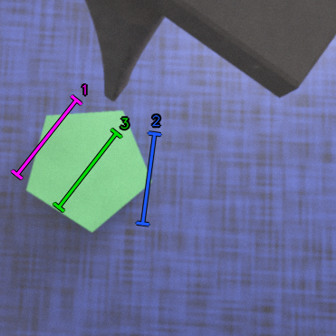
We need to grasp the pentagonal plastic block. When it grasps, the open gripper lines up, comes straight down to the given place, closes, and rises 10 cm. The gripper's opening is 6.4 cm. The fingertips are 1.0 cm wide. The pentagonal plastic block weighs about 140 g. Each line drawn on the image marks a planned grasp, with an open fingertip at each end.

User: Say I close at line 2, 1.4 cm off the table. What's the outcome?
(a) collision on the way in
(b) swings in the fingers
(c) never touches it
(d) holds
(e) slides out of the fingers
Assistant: e
